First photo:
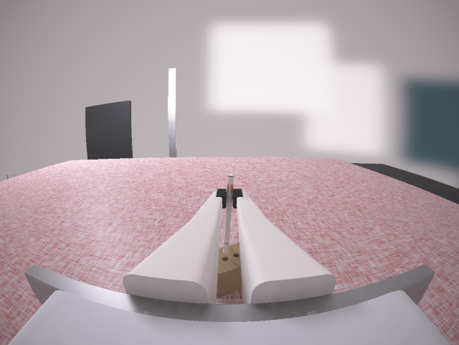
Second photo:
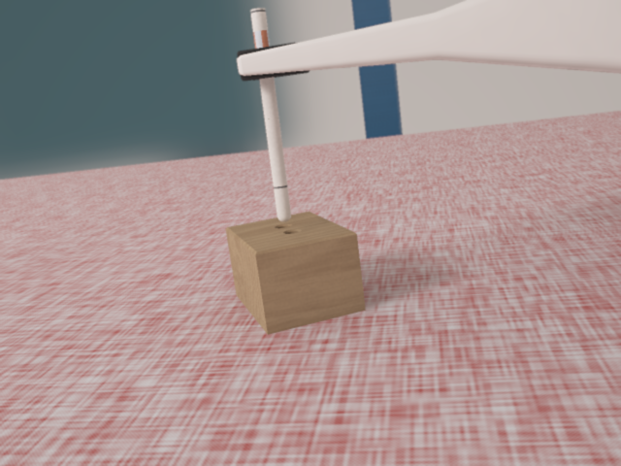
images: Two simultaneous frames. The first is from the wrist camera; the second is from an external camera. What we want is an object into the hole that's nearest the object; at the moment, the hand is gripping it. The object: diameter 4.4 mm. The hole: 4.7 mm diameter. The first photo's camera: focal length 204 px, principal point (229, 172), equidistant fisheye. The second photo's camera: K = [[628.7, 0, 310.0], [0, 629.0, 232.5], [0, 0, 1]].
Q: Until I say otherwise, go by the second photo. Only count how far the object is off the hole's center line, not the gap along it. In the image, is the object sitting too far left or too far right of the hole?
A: Left
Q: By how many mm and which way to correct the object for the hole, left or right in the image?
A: 1.8 mm right
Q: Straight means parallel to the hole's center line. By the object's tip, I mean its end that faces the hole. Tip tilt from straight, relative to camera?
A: 3.5° toward the camera.
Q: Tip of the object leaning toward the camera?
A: Yes
